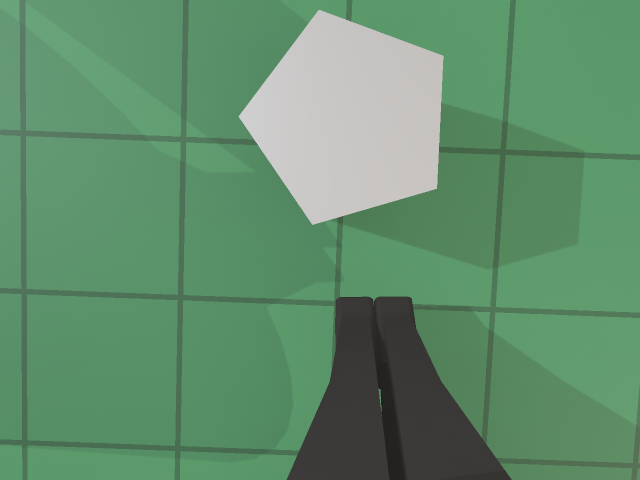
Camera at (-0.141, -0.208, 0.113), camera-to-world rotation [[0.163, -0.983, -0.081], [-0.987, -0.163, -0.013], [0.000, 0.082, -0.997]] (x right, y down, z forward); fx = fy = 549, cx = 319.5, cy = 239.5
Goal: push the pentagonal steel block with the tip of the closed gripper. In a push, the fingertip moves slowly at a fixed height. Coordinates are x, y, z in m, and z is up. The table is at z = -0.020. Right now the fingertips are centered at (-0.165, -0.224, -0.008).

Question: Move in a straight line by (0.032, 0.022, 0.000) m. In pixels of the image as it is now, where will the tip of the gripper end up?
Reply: (295, 153)

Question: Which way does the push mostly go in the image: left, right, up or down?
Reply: up

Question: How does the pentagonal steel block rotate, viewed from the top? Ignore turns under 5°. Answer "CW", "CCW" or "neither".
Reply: CW

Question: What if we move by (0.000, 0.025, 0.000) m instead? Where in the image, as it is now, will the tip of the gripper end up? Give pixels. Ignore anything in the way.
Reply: (259, 293)

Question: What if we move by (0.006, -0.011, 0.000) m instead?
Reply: (425, 295)

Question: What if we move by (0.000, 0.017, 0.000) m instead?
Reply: (297, 300)

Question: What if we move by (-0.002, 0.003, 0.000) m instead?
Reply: (357, 320)

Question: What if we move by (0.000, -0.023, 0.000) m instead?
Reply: (474, 328)
